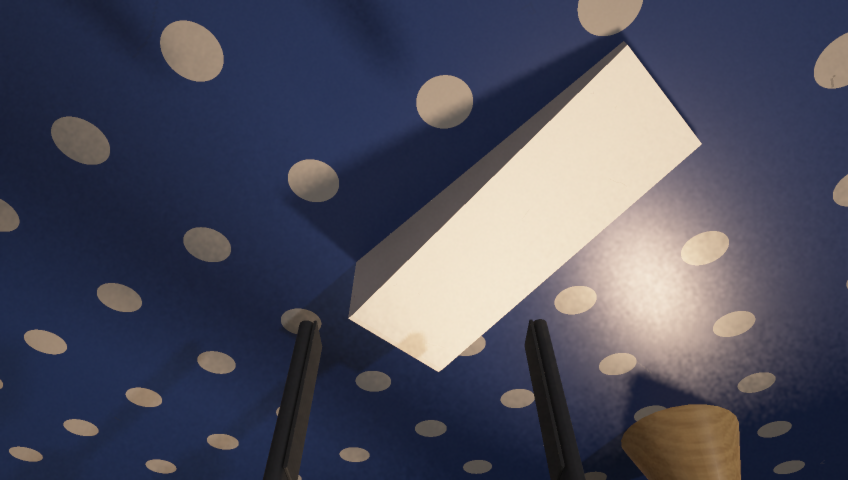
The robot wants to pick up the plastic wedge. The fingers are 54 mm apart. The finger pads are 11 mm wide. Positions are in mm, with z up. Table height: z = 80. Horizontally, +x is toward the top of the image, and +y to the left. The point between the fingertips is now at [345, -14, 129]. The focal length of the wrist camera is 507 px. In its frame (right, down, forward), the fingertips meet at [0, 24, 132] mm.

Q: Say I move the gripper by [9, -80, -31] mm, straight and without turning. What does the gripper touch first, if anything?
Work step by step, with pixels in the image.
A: Path of the gripper's tip: [423, 333] to [694, 230]
Height above the table: 49 mm to 19 mm
Nothing is in the way.
Answer: Nothing
